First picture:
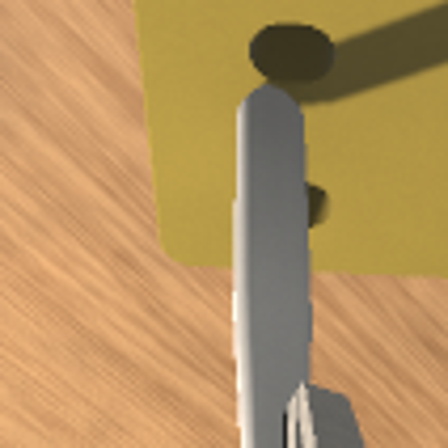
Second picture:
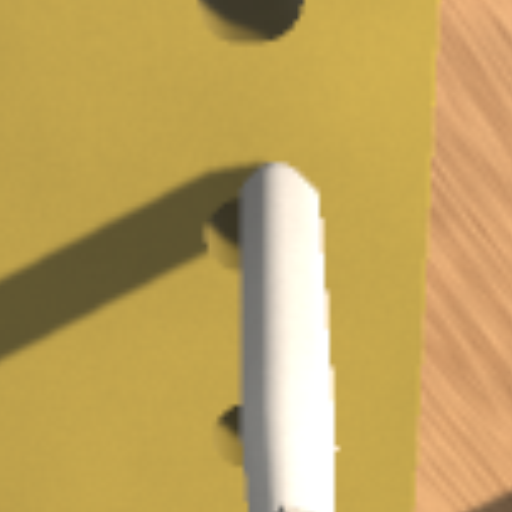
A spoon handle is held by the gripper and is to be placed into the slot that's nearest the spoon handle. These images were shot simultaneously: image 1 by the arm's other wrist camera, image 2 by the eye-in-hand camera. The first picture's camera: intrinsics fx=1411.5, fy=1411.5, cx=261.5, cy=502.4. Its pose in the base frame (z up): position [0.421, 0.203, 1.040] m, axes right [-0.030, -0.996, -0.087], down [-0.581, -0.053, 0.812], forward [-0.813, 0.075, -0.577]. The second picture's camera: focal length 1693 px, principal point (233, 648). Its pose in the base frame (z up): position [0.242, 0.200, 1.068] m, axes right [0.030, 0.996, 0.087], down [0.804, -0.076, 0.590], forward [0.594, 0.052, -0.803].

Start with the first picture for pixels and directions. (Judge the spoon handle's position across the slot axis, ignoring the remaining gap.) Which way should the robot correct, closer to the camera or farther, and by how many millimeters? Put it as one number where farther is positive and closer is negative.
-6.5 mm

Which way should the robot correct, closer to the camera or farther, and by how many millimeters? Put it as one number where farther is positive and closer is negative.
-6.5 mm

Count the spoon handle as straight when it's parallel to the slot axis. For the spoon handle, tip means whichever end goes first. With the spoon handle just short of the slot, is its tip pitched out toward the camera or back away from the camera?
Back away from the camera

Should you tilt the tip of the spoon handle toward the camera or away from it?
toward

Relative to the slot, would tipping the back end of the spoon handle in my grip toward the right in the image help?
No

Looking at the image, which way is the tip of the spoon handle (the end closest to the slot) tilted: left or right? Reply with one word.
left

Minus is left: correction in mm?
1.9 mm

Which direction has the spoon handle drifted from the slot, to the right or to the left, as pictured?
It has drifted to the left.

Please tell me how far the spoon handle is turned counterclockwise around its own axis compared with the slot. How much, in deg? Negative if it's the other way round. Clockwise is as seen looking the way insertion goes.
-25

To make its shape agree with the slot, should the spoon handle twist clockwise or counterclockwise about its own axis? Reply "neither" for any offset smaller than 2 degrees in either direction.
Counterclockwise

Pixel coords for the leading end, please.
(271, 100)

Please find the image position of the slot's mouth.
(292, 53)

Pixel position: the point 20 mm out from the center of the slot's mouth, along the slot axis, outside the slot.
(279, 165)

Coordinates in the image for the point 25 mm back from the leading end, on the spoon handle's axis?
(272, 215)

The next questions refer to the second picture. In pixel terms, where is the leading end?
(279, 180)

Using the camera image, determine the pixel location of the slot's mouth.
(254, 234)

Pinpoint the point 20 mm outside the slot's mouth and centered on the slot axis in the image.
(274, 315)

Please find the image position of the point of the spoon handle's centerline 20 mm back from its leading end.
(283, 288)

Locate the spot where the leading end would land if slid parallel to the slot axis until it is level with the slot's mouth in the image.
(278, 176)

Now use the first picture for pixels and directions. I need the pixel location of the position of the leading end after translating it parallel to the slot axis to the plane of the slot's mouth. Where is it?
(271, 94)

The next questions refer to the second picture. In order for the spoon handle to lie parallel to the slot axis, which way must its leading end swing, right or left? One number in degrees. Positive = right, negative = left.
-7

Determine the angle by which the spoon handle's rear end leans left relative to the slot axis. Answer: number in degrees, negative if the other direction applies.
7
